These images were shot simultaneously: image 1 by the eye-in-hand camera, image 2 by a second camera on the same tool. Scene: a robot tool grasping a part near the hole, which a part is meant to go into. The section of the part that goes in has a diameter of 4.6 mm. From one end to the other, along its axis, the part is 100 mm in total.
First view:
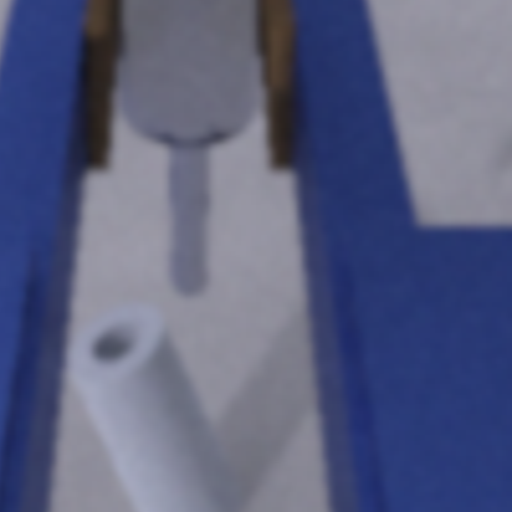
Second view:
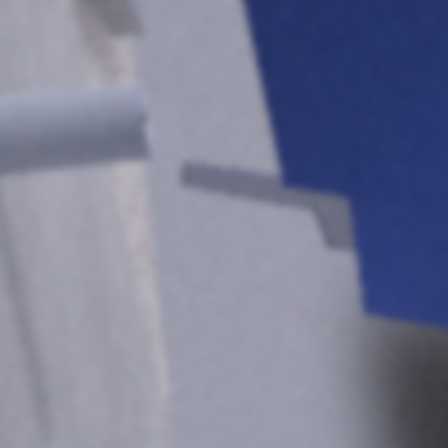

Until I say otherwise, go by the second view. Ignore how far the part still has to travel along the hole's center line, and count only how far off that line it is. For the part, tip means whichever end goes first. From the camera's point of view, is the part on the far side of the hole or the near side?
The near side
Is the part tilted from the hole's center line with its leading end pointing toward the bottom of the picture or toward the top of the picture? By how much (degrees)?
up, 15.3°
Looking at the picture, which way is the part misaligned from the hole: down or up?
Down
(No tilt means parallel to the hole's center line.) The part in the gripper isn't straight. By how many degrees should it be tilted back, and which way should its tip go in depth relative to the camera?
16.0°, tip toward the camera
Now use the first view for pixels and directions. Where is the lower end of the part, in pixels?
(189, 283)
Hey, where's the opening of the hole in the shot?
(116, 341)
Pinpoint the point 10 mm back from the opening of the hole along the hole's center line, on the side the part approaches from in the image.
(81, 267)
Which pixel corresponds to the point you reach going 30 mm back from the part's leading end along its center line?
(189, 42)
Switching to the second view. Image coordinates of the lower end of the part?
(184, 174)
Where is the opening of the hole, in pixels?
(147, 121)
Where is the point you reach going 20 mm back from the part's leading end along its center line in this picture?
(318, 196)
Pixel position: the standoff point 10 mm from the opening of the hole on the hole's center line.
(215, 113)
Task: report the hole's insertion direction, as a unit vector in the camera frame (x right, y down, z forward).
[-0.98, 0.13, -0.14]
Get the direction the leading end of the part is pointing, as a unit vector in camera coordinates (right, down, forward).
[-0.98, -0.17, 0.09]
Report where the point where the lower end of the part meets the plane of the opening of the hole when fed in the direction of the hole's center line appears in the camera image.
(152, 177)
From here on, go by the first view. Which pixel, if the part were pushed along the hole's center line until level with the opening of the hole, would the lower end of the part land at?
(204, 317)
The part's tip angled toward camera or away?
away
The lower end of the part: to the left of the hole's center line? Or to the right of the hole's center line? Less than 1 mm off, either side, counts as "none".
right
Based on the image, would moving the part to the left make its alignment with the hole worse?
No
